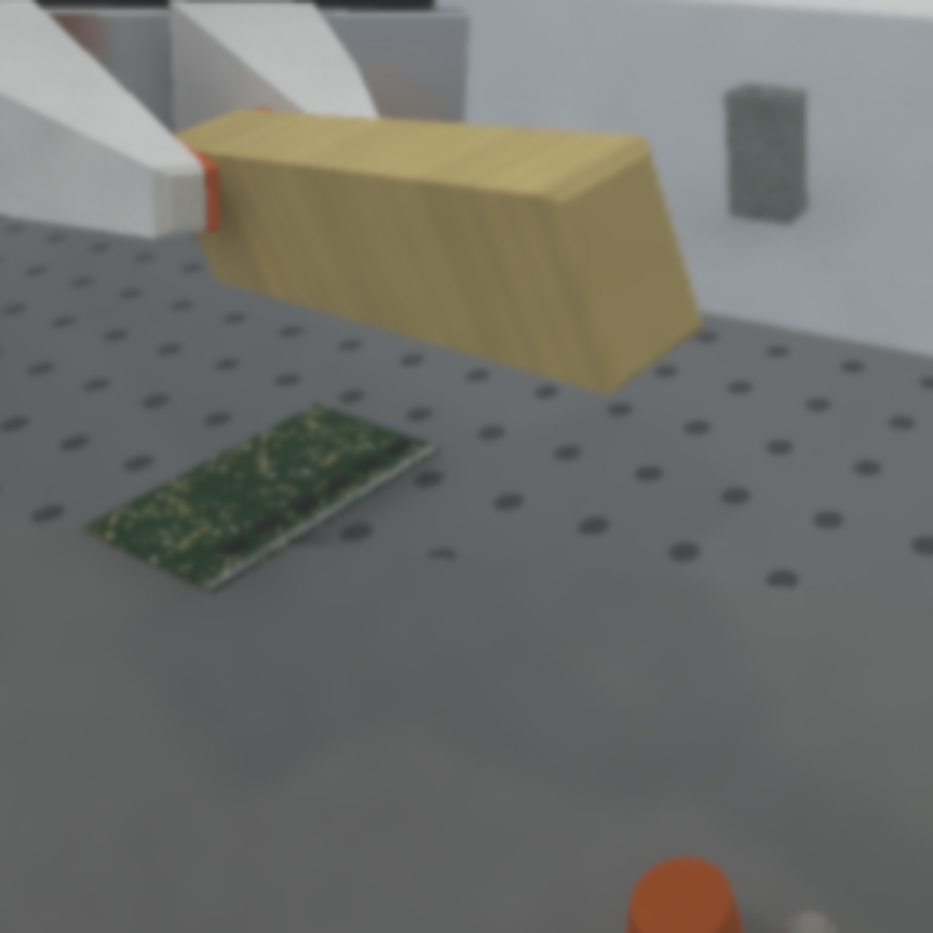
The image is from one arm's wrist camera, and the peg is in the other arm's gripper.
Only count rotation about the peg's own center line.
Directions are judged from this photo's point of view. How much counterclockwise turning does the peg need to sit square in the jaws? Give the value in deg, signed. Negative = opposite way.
-18.9
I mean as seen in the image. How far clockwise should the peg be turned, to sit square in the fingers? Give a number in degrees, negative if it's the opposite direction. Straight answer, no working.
18.9
